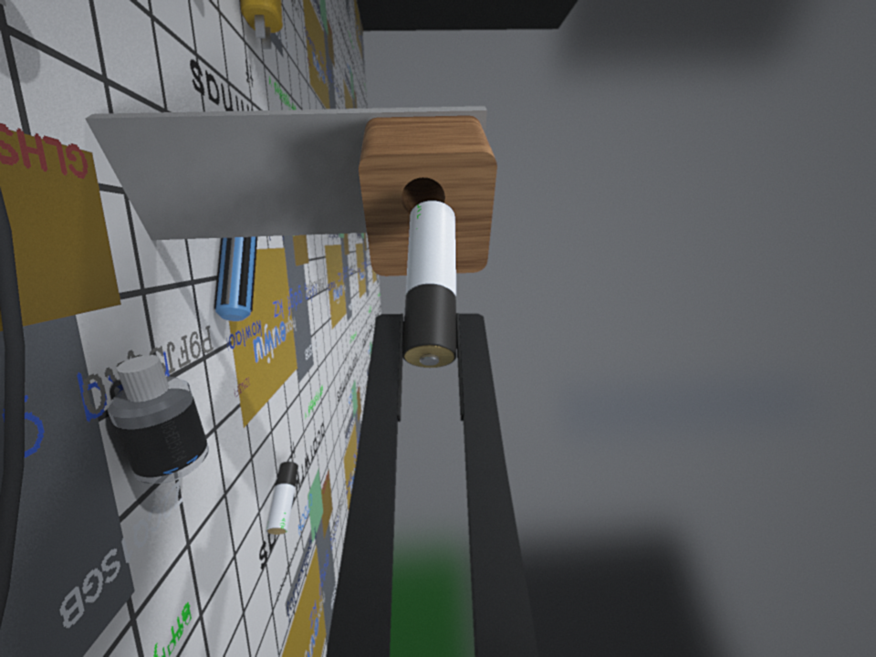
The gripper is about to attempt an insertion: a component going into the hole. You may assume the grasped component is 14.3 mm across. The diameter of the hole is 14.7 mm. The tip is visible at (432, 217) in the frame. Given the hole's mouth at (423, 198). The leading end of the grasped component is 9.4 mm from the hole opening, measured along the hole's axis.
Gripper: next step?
Swing the component's back end 6° right and 16° closer to the camera, pivoting on its tip. Shift the component 2.3 mm left and 1.9 mm closer to the camera. Then slide it straight in.
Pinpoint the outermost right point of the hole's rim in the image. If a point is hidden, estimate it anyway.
(445, 196)
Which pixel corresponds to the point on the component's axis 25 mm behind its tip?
(431, 280)
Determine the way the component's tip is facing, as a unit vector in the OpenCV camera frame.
[0.01, -0.86, 0.51]
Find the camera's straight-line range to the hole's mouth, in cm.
14.6 cm
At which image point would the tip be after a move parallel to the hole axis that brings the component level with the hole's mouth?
(430, 203)
